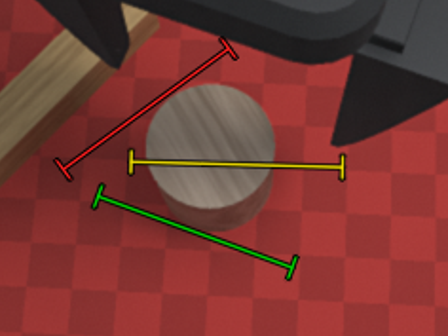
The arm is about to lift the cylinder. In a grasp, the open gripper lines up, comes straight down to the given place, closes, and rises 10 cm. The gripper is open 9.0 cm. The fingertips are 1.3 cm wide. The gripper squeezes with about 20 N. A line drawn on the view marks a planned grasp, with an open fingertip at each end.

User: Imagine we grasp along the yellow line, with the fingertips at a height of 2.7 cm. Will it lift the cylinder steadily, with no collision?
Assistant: Yes.
